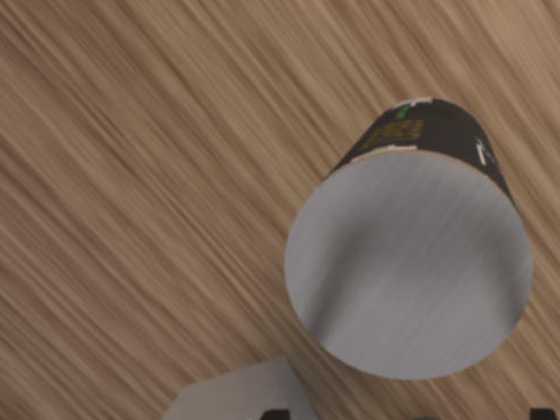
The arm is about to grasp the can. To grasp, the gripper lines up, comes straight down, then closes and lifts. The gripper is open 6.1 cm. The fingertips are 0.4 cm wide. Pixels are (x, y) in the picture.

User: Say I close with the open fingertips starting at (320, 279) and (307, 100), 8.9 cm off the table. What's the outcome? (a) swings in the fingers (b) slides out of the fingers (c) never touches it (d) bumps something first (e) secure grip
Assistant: b
